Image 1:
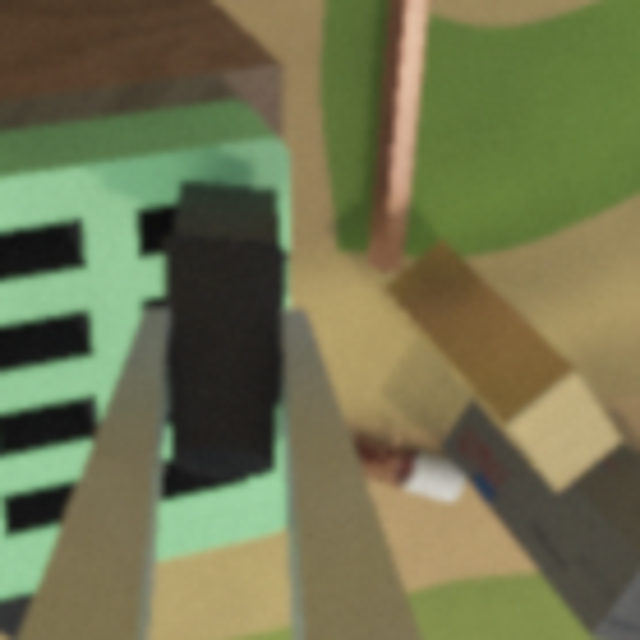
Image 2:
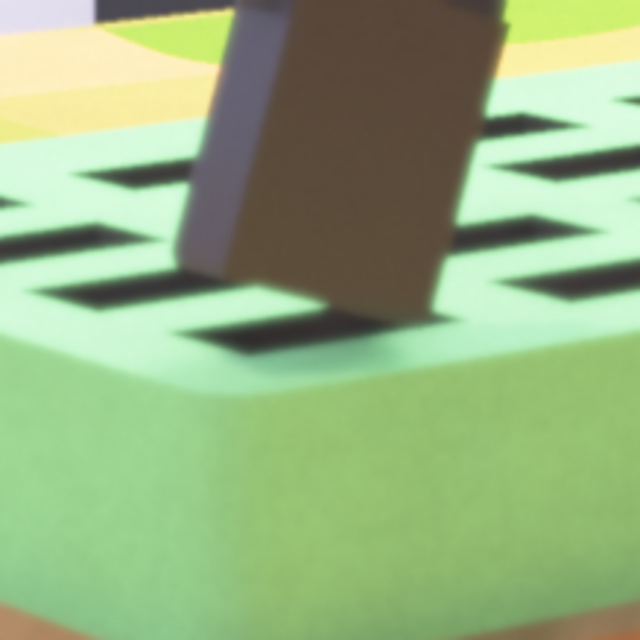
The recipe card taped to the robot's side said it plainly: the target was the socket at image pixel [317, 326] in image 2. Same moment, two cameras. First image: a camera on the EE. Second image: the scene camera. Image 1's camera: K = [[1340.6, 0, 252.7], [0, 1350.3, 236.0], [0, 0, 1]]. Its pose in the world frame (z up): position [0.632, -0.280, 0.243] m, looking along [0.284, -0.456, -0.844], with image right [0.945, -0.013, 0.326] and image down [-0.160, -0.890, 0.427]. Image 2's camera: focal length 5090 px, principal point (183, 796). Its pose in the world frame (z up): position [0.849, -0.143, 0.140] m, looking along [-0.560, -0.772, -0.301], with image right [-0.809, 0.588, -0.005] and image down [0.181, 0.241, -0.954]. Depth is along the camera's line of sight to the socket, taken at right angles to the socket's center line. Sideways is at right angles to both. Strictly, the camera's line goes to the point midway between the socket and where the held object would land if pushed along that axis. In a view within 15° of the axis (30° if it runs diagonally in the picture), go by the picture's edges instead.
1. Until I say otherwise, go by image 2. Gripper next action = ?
Tilt the held fitting's rear end 15° left and 11° towards the camera, pivoting on its tip. Turn it 7° counterclockwise, as seen from its rear end. Move the held fitting 1.1 mm right and 6.0 mm away from the camera. Then guide it straight in.

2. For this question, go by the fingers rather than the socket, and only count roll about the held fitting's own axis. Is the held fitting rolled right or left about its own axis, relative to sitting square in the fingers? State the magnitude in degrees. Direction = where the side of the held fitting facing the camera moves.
Left, 5°
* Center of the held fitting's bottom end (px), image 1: (226, 202)
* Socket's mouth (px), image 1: (190, 225)
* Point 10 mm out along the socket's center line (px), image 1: (211, 256)
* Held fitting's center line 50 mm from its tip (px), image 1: (223, 402)
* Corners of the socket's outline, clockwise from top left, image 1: (135, 209), (242, 192), (243, 241), (138, 259)
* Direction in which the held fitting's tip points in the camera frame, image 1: [-0.01, -0.44, 0.90]
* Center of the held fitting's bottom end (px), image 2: (297, 297)
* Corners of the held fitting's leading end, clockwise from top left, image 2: (173, 264), (368, 314), (421, 330), (224, 280)
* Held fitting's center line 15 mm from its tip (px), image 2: (369, 30)
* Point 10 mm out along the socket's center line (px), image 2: (318, 150)
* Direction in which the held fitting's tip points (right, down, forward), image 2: [-0.26, 0.96, 0.12]
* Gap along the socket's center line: 2.9 mm
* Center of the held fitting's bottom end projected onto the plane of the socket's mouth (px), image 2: (297, 349)
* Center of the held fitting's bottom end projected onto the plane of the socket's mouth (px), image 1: (220, 194)
